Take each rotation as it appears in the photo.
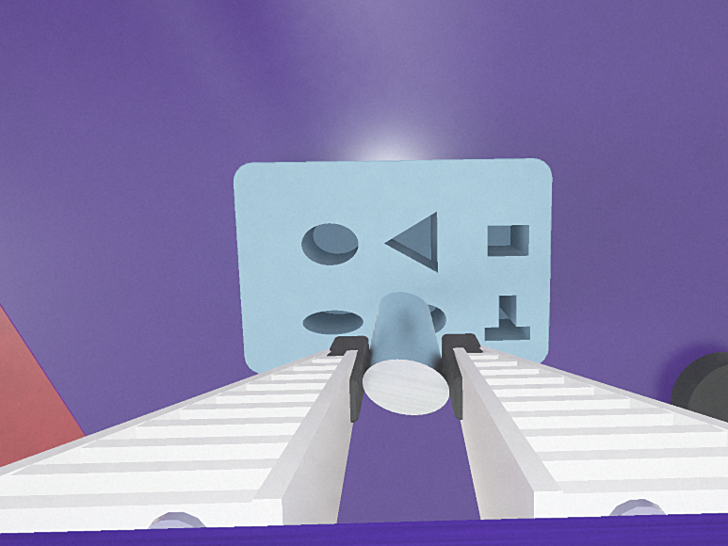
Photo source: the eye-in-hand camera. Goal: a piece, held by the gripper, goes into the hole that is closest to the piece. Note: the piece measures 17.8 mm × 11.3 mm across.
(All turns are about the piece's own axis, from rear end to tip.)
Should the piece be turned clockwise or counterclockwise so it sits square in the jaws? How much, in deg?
counterclockwise, 13°
